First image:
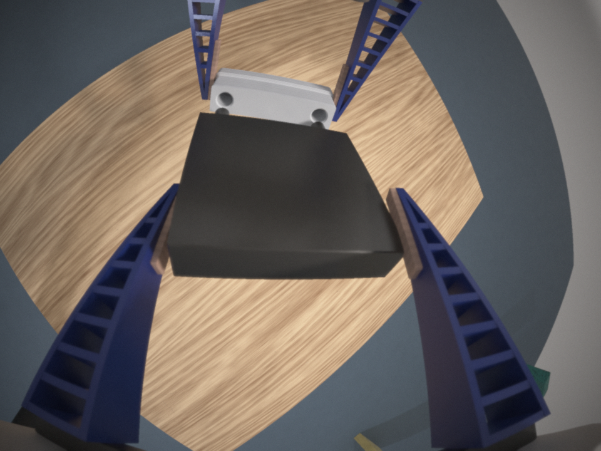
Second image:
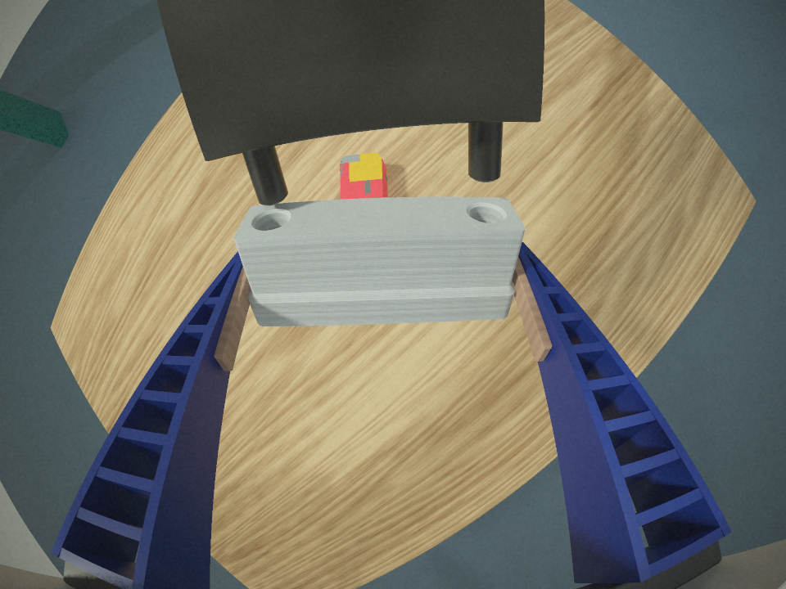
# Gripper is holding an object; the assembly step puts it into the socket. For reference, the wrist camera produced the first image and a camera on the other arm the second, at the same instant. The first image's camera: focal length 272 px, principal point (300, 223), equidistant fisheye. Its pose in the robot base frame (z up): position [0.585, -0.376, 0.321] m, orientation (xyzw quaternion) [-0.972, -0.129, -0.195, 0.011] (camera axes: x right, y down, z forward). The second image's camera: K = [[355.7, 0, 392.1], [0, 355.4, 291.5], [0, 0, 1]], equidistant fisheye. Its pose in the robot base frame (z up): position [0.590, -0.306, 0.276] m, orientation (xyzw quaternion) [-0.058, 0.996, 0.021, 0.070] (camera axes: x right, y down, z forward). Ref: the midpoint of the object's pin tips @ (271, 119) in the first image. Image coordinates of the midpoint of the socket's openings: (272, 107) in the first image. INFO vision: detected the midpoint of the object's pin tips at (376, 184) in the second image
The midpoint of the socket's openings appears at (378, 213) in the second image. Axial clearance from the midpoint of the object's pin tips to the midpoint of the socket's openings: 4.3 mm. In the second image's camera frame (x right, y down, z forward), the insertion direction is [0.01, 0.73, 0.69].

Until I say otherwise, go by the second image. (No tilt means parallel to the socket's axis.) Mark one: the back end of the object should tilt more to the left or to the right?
right
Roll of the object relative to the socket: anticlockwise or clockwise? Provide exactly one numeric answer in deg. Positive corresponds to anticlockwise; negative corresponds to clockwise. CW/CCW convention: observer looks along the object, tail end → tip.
-1.1
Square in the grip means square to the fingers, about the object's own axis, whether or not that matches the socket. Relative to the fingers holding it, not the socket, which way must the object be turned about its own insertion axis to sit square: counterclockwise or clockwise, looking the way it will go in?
Counterclockwise
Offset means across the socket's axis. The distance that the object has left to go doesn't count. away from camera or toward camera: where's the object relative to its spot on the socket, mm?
away from camera, 4.5 mm
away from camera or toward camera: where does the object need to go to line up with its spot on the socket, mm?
toward camera, 4.5 mm
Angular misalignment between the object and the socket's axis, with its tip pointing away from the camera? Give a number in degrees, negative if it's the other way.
0.6
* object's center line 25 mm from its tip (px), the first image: (275, 148)
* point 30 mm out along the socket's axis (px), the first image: (271, 139)
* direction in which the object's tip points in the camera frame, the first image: [-0.16, -0.75, 0.64]
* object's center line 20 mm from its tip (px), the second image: (362, 92)
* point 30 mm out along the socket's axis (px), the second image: (373, 64)
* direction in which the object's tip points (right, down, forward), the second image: [0.10, 0.71, 0.69]
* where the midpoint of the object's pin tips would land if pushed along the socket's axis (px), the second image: (377, 202)
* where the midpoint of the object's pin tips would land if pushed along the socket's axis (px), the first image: (271, 115)
